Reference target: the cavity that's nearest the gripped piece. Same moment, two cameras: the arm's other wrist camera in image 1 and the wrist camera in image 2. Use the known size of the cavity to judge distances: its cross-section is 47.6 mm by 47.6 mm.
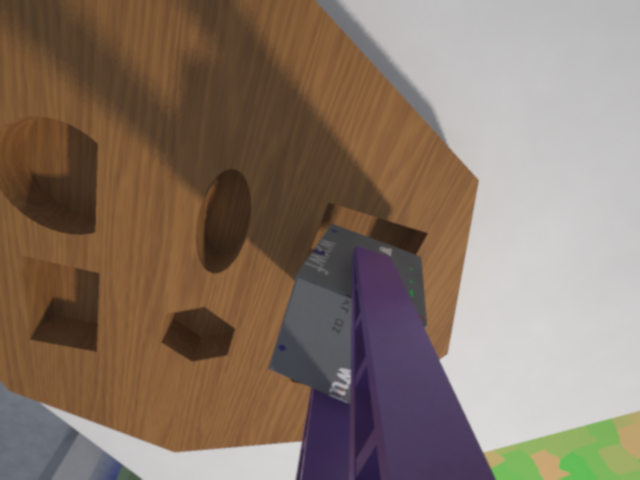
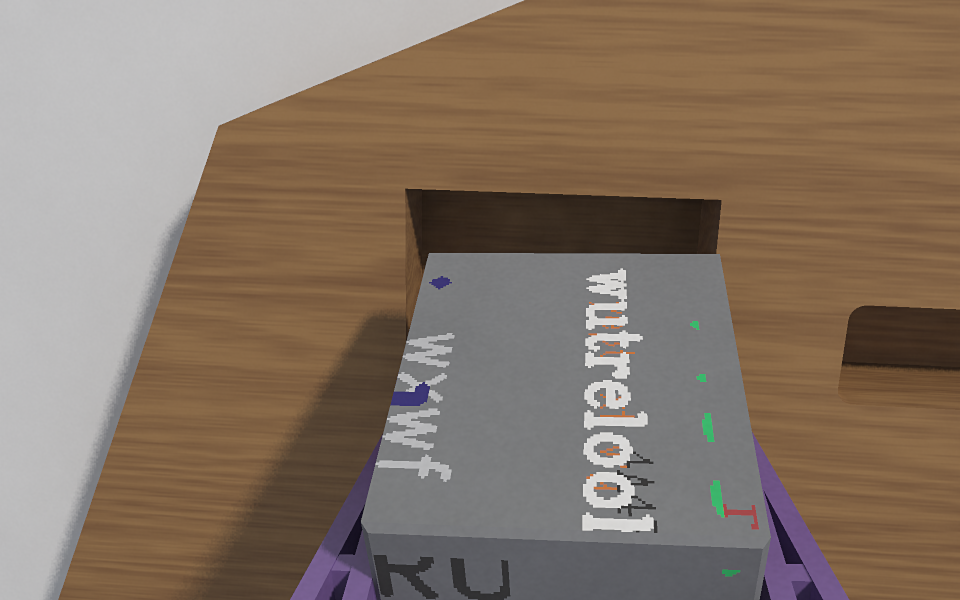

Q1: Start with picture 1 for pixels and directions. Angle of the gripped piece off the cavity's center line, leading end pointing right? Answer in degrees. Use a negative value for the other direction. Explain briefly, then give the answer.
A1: Leading end at (360, 277)
30 mm back along its center line: (349, 315)
If it were straight, that would be at (373, 324)
The difference has a component of 20.1 px left
At about 2.73 px/mm, that's 20.1 / 2.73 = 7.4 mm
Its back end leans asin(7.4 / 30) = 14° that way, so its leading end points right
So: 14
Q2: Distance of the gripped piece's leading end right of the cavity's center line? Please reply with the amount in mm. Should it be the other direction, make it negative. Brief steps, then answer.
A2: Leading end at (360, 277), cavity at (359, 262)
Gap along the axis ≈ 8.4 mm
Pushed straight in, it lands at (357, 267)
Its miss has a component of 3.0 px left
Scale that way ≈ 2.15 px/mm
Offset = 3.0 / 2.15 = 1.4 mm
So: -1.4
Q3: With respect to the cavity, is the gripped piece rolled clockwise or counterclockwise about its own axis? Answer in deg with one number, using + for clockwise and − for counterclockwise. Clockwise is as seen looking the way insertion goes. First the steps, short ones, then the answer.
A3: Across its leading end, its midline runs from (320, 262) to (401, 293)
Matched to the cavity, that would run from (321, 260) to (400, 295)
So it's rolled about 3° counterclockwise
So: -3
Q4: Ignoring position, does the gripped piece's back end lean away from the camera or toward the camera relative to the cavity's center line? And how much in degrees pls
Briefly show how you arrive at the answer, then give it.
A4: Leading end at (360, 277)
30 mm back along its center line: (349, 315)
If it were straight, that would be at (373, 324)
The difference has a component of 12.0 px toward the camera
At about 2.07 px/mm, that's 12.0 / 2.07 = 5.8 mm
Its back end leans asin(5.8 / 30) = 11° that way, so its leading end points away from the camera
So: 11° toward
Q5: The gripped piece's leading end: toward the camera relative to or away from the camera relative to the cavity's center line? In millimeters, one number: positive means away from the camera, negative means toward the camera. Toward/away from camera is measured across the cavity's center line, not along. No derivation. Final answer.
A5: 2.3
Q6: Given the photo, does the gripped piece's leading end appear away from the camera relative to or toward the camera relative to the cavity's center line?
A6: away
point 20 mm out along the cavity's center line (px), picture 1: (366, 288)
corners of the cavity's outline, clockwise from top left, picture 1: (328, 202), (428, 233), (384, 312), (295, 290)
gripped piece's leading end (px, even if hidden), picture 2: (572, 360)
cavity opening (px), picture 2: (554, 341)
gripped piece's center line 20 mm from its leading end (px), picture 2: (569, 457)
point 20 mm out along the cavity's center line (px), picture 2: (553, 392)
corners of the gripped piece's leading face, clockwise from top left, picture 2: (435, 254), (713, 255), (692, 454), (455, 447)
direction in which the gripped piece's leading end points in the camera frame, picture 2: [0.10, -0.60, 0.80]
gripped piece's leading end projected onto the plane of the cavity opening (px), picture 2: (571, 341)
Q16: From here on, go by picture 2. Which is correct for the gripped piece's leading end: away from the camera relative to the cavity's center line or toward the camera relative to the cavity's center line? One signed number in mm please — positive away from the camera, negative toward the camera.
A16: -0.1
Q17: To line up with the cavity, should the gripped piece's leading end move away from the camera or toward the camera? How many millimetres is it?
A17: 0.1 mm away
